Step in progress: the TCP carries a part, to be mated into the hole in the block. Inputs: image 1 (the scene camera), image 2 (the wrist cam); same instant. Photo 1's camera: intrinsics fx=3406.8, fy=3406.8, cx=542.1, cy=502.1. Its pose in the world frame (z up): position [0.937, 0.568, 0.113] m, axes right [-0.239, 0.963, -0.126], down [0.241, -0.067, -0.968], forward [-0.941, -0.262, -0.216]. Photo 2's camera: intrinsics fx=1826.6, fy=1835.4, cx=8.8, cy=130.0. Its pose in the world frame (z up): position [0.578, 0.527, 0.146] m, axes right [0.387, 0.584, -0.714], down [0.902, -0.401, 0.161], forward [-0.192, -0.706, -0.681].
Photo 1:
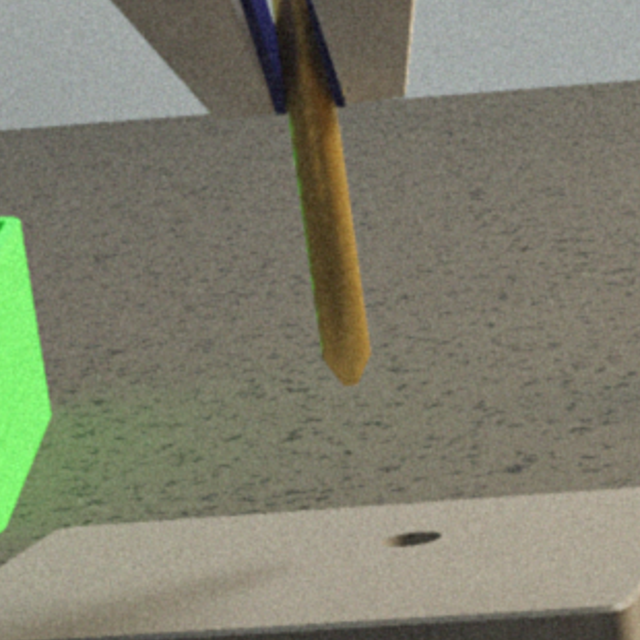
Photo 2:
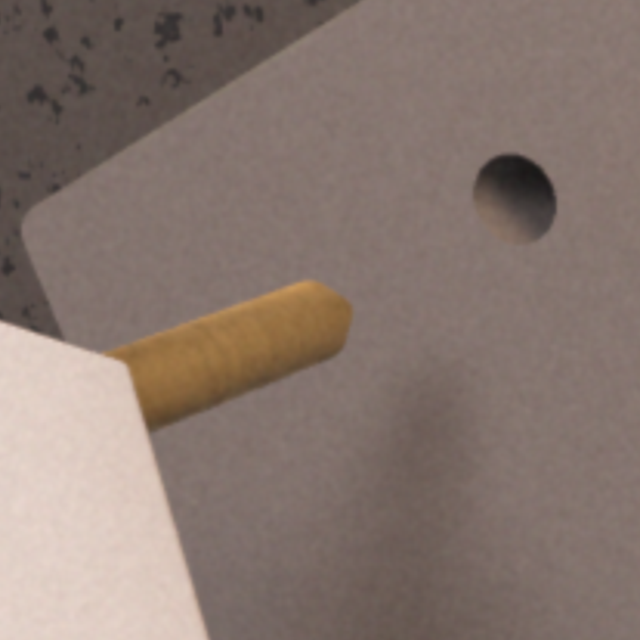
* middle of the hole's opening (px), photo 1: x=411, y=539
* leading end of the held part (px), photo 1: x=350, y=384
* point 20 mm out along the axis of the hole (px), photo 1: x=388, y=370
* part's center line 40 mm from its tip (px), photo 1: x=301, y=34
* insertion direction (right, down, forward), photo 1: [0.13, 0.97, 0.22]
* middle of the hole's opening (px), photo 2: x=514, y=199
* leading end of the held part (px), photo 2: x=343, y=309
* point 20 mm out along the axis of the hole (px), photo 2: x=358, y=254
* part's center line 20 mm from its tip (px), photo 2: x=152, y=383
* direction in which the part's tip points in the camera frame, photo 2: [0.71, -0.16, 0.68]
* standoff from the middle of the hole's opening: 19.2 mm
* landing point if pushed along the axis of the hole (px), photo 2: x=491, y=252
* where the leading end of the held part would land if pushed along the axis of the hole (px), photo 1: x=373, y=547

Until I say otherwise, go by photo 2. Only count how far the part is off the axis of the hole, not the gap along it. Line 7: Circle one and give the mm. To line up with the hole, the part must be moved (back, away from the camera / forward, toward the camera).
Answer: Forward, toward the camera, 3.6 mm

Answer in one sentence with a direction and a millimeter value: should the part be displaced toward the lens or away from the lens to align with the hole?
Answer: It should be displaced 3.6 mm toward the lens.

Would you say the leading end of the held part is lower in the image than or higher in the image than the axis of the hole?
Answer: lower
